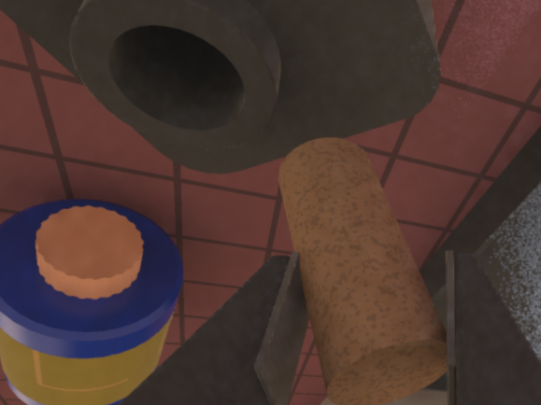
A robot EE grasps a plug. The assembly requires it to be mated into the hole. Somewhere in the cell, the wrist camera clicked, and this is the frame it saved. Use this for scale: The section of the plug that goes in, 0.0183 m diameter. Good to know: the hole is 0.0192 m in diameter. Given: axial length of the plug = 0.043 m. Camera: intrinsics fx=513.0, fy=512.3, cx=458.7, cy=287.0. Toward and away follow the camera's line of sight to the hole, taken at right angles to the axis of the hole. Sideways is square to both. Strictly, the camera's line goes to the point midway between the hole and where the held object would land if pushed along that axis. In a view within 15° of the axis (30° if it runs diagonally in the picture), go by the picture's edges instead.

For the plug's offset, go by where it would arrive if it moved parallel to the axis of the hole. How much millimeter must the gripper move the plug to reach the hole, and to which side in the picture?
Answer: 24.9 mm to the left
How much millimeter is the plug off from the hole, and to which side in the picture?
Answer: 24.9 mm to the right
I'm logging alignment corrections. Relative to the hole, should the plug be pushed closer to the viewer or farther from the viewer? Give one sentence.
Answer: It should be pushed closer to the viewer.
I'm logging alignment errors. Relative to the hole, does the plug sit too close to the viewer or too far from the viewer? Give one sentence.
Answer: It sits too far from the viewer.
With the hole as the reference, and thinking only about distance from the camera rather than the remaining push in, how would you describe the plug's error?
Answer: Further from the camera than the target
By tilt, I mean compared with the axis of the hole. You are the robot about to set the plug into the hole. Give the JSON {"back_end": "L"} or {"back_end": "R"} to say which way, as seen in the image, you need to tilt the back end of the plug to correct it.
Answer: {"back_end": "L"}
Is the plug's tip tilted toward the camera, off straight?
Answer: No.
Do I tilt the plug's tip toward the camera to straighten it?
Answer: Yes.
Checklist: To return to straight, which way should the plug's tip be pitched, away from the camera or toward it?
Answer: The tip should be pitched 7° toward the camera.
